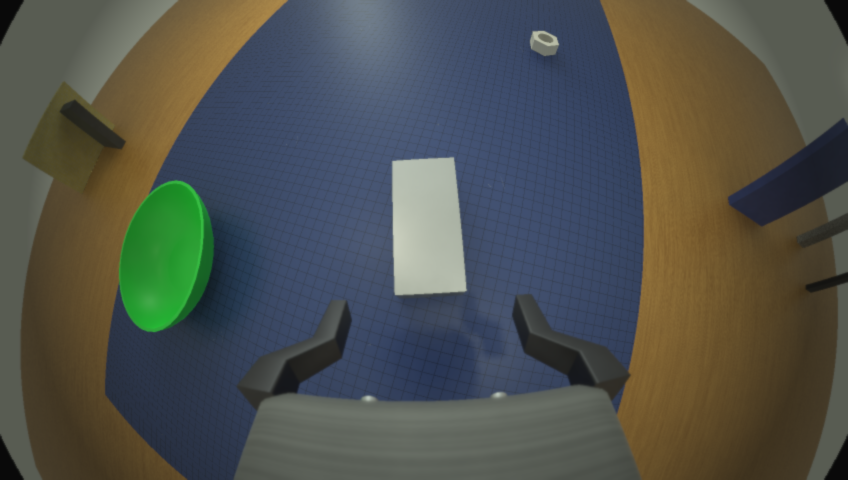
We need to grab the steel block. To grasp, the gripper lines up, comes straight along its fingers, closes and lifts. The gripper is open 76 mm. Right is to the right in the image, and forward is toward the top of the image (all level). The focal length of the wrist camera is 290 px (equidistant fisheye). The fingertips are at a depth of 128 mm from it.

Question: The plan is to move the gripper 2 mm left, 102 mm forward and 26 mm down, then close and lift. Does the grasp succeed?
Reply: No.

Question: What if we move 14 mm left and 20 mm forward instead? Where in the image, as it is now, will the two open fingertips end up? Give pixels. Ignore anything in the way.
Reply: (324, 268) and (482, 264)

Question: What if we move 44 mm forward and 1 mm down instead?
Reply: (355, 221) and (507, 216)

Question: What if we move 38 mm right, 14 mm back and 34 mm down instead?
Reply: (431, 338) and (558, 328)

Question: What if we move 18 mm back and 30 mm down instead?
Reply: (364, 345) and (499, 341)

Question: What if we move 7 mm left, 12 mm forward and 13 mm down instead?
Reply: (345, 287) and (493, 283)

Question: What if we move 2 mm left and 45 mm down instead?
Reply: (367, 314) and (491, 310)

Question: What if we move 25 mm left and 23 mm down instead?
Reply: (318, 310) and (456, 309)
